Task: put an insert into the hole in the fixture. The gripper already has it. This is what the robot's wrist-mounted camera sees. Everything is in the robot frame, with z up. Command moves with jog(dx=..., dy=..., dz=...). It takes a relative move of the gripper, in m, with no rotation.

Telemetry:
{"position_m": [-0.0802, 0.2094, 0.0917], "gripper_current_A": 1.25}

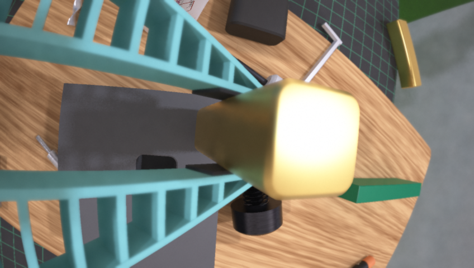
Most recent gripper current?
1.25 A

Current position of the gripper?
[-0.0802, 0.2094, 0.0917]
